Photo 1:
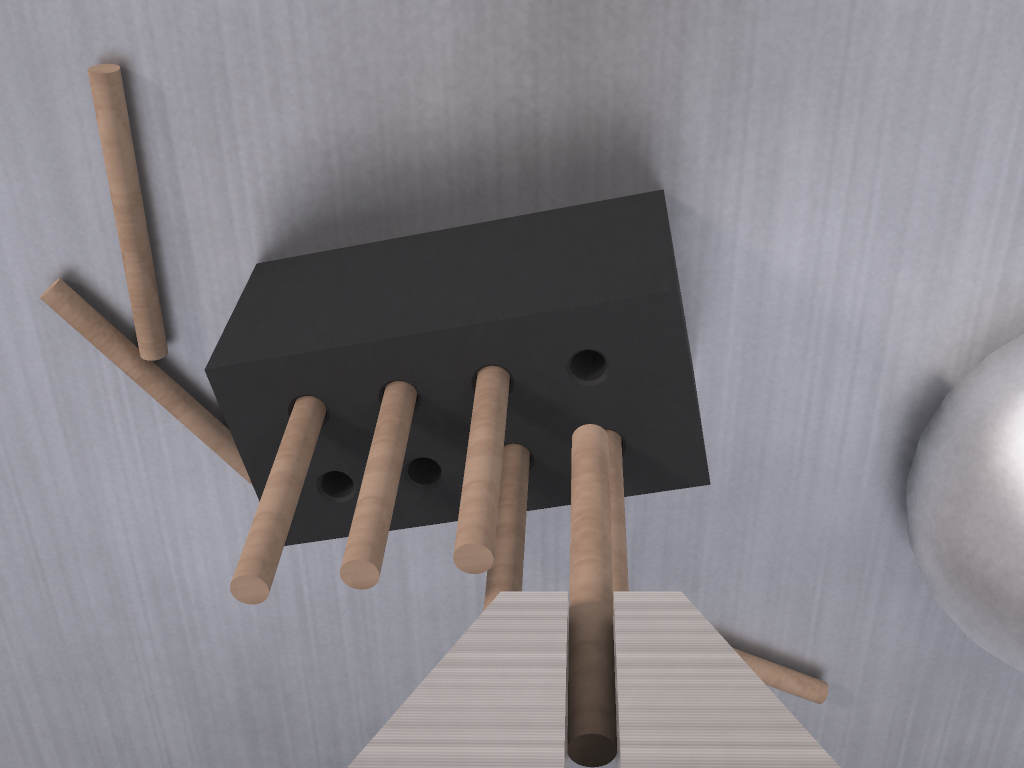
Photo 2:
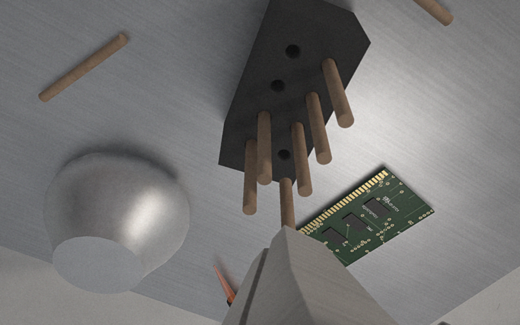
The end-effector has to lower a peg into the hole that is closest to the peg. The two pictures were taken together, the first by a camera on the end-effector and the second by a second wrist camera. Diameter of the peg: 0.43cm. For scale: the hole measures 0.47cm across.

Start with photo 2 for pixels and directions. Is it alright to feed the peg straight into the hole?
Yes. It's lined up and straight, so push it straight in.
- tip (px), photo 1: (590, 439)
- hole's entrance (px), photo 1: (588, 367)
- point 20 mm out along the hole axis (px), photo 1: (589, 459)
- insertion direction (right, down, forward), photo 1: [0.04, -0.54, 0.84]
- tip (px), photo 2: (285, 182)
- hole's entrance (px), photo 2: (283, 155)
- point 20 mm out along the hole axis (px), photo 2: (286, 190)
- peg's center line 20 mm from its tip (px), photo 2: (288, 224)
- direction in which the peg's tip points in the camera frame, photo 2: [0.00, -0.60, 0.80]
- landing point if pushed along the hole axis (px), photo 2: (283, 155)
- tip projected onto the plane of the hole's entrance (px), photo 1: (589, 367)
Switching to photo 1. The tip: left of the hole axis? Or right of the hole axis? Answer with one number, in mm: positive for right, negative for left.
0.1
